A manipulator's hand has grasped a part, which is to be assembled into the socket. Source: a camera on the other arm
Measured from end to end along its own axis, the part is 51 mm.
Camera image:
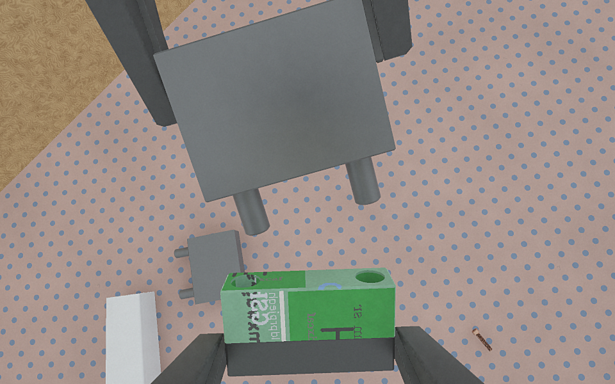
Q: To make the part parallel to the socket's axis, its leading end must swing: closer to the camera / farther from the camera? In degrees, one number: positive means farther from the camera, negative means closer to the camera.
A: -1

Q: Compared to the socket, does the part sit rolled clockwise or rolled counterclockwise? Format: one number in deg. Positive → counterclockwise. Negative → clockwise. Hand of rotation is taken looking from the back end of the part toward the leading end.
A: -1

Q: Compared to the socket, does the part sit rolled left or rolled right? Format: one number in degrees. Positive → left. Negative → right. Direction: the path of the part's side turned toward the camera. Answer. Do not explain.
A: 1

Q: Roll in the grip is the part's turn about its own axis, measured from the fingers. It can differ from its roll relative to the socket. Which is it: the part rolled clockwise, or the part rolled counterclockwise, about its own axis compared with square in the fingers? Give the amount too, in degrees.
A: counterclockwise, 11°

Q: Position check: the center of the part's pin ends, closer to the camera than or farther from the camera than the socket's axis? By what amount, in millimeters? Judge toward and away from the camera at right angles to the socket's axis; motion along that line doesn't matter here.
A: farther, 11.8 mm

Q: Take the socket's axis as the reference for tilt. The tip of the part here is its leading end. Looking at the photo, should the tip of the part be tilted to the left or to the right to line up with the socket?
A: To the left.

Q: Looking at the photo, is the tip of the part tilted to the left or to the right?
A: To the right.

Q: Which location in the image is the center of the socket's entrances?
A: (307, 278)

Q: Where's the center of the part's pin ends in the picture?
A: (313, 216)

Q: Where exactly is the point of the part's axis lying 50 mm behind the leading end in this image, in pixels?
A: (259, 33)

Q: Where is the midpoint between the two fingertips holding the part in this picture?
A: (276, 93)

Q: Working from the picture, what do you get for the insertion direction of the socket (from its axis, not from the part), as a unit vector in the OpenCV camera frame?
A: [0.03, 0.98, 0.22]

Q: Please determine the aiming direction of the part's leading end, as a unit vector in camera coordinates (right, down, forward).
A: [0.27, 0.94, 0.22]

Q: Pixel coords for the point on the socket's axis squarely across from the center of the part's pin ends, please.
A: (306, 229)

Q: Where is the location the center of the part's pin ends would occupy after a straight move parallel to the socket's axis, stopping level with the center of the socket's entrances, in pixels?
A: (314, 260)

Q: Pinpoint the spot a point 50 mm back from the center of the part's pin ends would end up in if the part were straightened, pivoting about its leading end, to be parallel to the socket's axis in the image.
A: (307, 26)
